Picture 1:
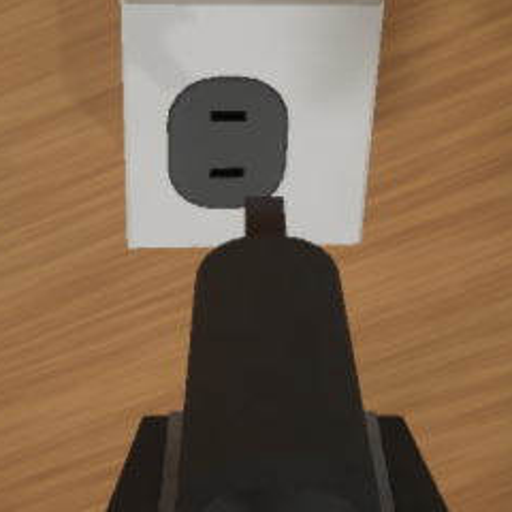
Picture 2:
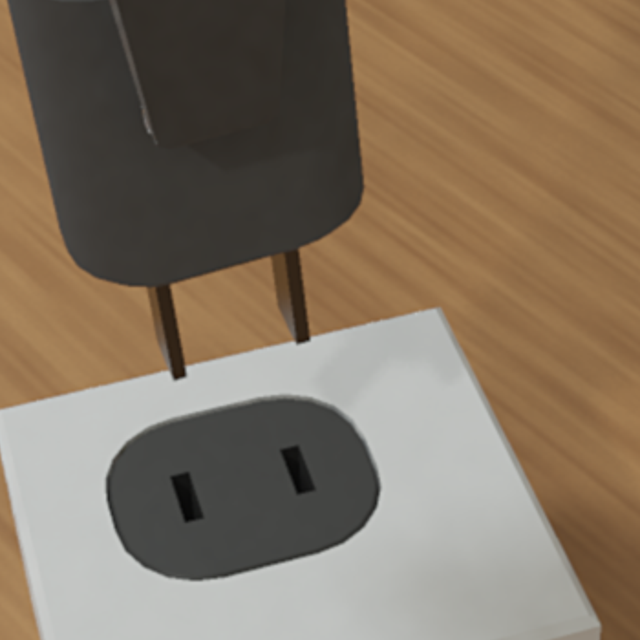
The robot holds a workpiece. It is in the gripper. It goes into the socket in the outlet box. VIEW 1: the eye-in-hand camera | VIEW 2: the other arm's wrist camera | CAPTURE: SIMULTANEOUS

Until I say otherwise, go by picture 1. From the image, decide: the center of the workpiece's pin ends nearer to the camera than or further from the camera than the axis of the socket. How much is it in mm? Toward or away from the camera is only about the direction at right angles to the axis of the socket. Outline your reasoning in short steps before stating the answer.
Picture 1: tip at [263, 230], socket at [227, 145]
Picture 2: tip at [234, 344], socket at [242, 483]
Let g be the gap along the axis, d the offset away from picture 1's camera, and s the offset to the right in picture 1
s ≈ 4.5 mm
In picture 1 it looks 14.2 mm out along the axis: 0.5 g + 0.86 d - 0.03 s = 14.2
In picture 2 it looks 13.7 mm out along the axis: 0.65 g - 0.25 d - 0.72 s = 13.7
Solving: g = 26.5 mm, d = 1.2 mm
So: further, 1.2 mm
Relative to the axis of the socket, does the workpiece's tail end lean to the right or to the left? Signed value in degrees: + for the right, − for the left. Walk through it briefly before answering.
Tip at [263, 230]
30 mm back along its center line: [270, 392]
If it were straight, that would be at [286, 383]
The difference has a component of 17.5 px to the left
At about 8.13 px/mm, that's 17.5 / 8.13 = 2.2 mm
Its tail end leans asin(2.2 / 30) = 4° that way, so its tip points to the right
So: -4
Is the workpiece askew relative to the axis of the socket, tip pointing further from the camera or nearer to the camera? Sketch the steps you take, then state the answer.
If it were straight, the workpiece would be seen about 37° from end-on
It's seen about 39° from end-on
Its tail end leans 39 - 37 = 2° further from the camera, so its tip points nearer to the camera
So: nearer
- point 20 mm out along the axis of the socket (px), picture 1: [233, 204]
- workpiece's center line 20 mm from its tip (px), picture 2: [208, 185]
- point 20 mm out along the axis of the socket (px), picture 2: [232, 356]
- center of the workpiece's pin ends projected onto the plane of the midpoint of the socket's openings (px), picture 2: [248, 515]
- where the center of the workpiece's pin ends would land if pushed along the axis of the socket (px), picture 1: [250, 147]
